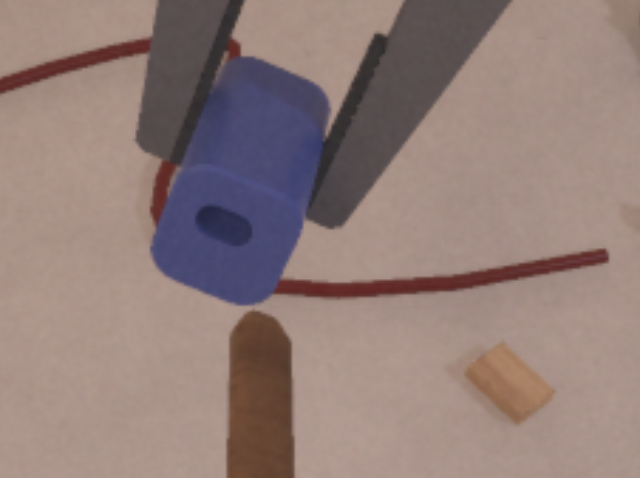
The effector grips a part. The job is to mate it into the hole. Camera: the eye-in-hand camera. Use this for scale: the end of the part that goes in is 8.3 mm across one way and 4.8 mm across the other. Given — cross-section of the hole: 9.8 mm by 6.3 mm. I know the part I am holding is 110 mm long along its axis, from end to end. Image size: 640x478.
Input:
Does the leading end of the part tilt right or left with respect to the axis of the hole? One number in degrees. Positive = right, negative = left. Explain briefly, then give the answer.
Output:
Leading end at x=260, y=321
20 mm back along its center line: x=260, y=426
If it were straight, that would be at x=235, y=418
The difference has a component of 27.1 px right
At about 8.26 px/mm, that's 27.1 / 8.26 = 3.3 mm
Its rear end leans asin(3.3 / 20) = 9° that way, so its leading end points left
Final answer: -9

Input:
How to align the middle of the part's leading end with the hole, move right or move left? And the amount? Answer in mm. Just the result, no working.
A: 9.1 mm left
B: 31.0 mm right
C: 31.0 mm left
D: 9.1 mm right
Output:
A

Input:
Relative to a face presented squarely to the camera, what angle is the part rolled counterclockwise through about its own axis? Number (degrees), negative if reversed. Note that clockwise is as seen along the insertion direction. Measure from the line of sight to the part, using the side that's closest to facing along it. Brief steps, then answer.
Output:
Across its leading end, its midline runs from x=243, y=315 to x=277, y=327
Square to the camera, that would run from x=242, y=321 to x=279, y=321
So it's rolled about 24° clockwise
Final answer: -24

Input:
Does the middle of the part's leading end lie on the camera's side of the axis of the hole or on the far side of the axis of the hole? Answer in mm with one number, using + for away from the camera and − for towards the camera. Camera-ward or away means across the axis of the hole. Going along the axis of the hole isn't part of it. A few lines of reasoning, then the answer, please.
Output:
Leading end at x=260, y=321, hole at x=223, y=225
Gap along the axis ≈ 46.0 mm
Pushed straight in, it lands at x=306, y=149
Its miss has a component of 97.3 px towards the camera
Scale that way ≈ 5.37 px/mm
Offset = 97.3 / 5.37 = 18.1 mm
Final answer: -18.1

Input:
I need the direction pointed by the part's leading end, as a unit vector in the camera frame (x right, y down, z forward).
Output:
[-0.03, -0.71, 0.70]
